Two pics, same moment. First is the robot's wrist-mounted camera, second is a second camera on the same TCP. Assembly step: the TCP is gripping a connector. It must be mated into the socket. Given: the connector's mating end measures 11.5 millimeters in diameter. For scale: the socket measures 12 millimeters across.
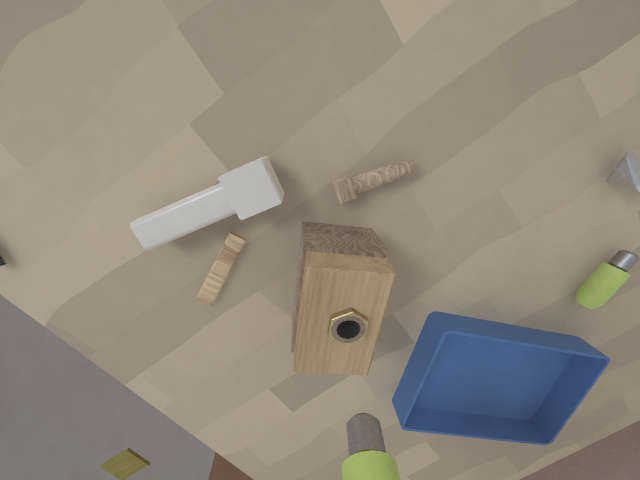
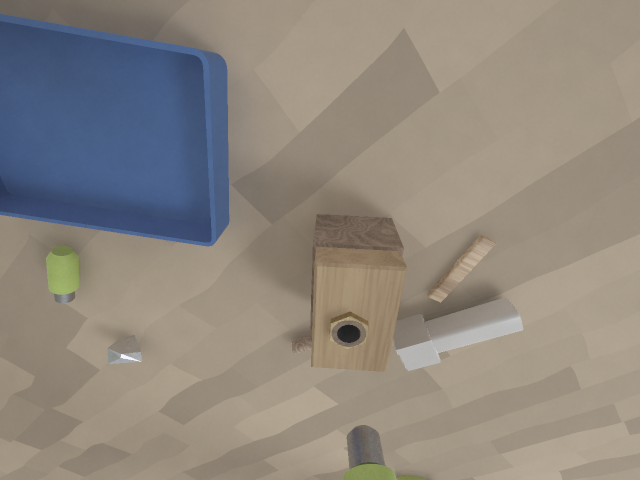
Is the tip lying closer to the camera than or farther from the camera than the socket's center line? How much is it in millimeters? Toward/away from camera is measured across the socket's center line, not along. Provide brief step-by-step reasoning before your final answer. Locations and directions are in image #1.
Image #1: tip at [362, 420], socket at [348, 329]
Image #2: tip at [362, 432], socket at [348, 333]
Let g be the gap along the axis, d the offset away from image #1's camera, and s the offset to the right in image #1
s ≈ -2.0 mm
In image #1 it looks 30.0 mm out along the axis: 0.69 g + 0.73 d + 0.01 s = 30.0
In image #2 it looks 33.3 mm out along the axis: 0.69 g - 0.71 d + 0.14 s = 33.3
Solving: g = 46.1 mm, d = -2.5 mm
So: 2.5 mm closer
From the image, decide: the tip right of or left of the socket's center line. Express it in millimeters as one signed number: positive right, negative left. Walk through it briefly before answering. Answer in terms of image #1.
Tip at [362, 420], socket at [348, 329]
Gap along the axis ≈ 46.3 mm
Pushed straight in, it lands at [343, 326]
Its miss has a component of 4.1 px left
Scale that way ≈ 2.01 px/mm
Offset = 4.1 / 2.01 = 2.0 mm
So: -2.0
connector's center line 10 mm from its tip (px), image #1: [367, 452]
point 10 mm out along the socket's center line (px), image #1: [351, 344]
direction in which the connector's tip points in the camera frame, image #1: [-0.01, -0.42, 0.91]
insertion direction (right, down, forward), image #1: [-0.06, -0.42, 0.91]
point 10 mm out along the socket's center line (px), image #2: [349, 349]
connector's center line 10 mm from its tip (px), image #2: [366, 464]
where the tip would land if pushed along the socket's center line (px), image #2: [353, 336]
